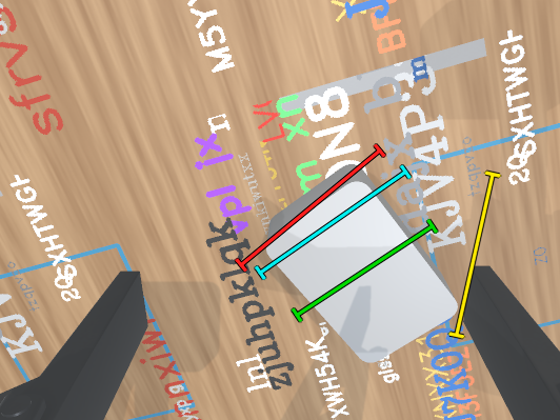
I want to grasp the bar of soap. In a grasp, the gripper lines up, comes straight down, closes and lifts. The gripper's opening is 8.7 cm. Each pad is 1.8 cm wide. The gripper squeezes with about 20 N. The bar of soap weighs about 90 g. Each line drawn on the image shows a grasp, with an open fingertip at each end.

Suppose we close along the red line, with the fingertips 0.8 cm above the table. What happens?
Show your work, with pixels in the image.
Open fingertips: (241, 265) and (379, 150)
Way in: clear.
The fingers overlap it by 1.7 cm from their tips.
Width at the pads: 5.4 cm
Once gripped, the pads press on it head-on.
Weight: about 90 g
Center of mass: (361, 265), 3.8 cm horizontally from the middle of where it's gripped
The pads can hold that.
Answer: It's held firmly, and lifts cleanly.
